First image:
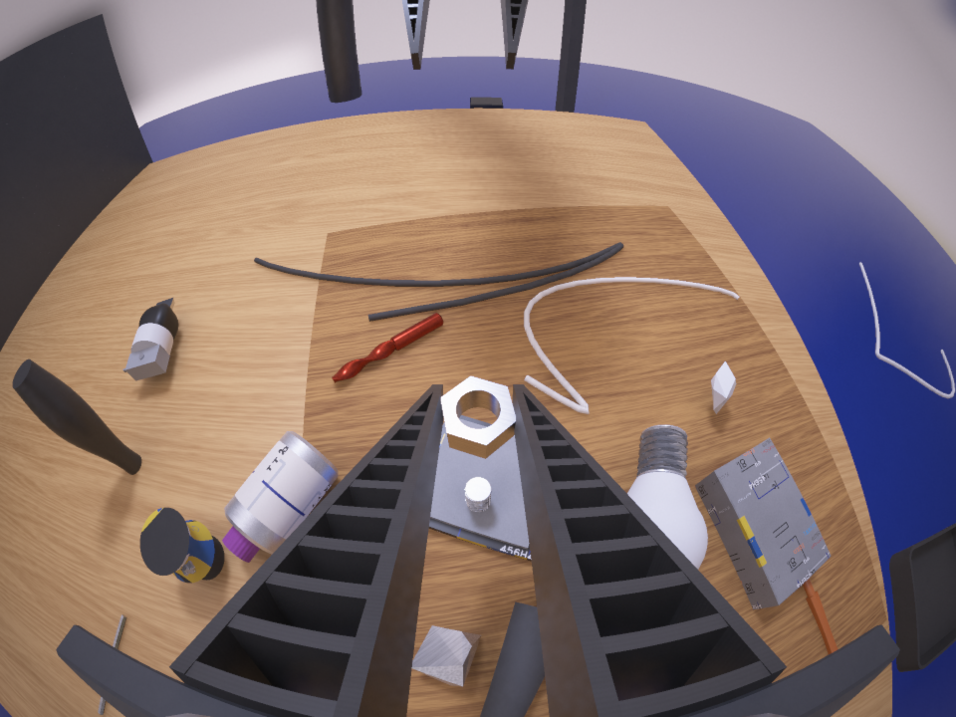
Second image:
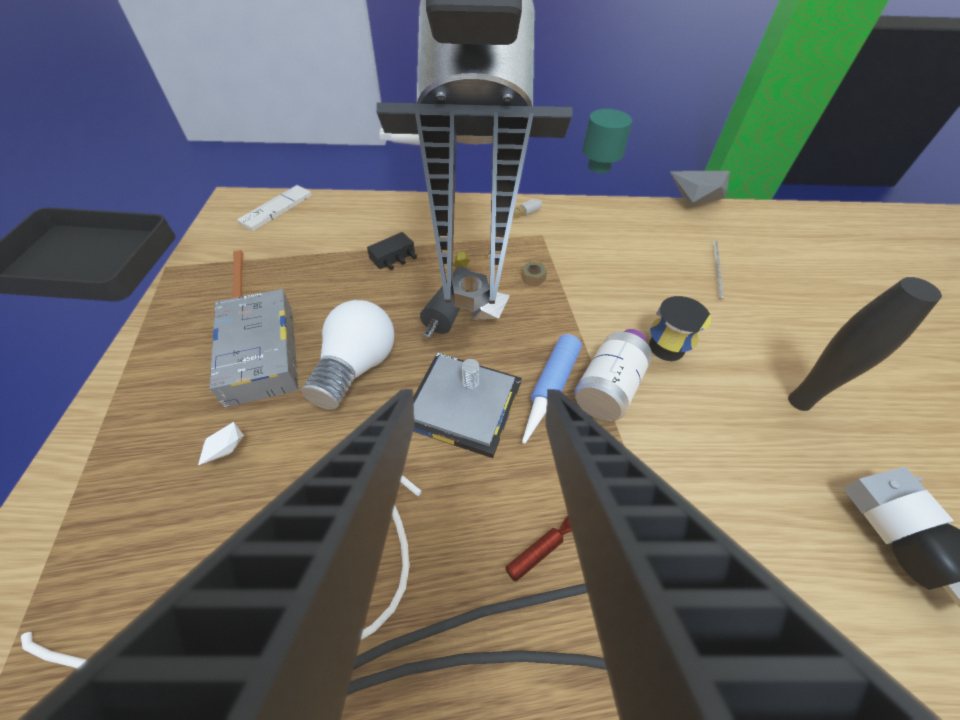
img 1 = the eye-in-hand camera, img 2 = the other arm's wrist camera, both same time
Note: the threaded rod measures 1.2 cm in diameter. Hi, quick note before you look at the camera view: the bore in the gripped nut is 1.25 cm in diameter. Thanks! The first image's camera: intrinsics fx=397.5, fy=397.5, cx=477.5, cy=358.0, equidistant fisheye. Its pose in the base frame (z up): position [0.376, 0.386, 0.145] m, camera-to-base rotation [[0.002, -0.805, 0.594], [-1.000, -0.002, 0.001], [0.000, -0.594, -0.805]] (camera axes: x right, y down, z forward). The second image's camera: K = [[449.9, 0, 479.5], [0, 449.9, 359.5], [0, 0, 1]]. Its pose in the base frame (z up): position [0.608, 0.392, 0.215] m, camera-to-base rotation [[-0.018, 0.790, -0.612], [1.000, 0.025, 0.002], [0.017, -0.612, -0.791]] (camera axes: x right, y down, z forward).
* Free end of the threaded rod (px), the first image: (478, 488)
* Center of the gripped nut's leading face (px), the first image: (478, 425)
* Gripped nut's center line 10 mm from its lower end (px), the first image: (478, 409)
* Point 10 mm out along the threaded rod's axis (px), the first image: (478, 481)
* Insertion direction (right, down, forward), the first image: [0.00, 0.59, 0.80]
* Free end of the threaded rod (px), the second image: (470, 365)
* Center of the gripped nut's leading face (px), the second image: (470, 297)
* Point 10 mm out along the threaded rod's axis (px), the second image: (470, 356)
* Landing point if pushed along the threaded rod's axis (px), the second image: (470, 365)
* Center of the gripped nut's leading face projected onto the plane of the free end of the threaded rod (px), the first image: (478, 488)

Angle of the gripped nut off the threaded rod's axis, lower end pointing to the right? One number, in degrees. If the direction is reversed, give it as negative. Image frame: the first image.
0
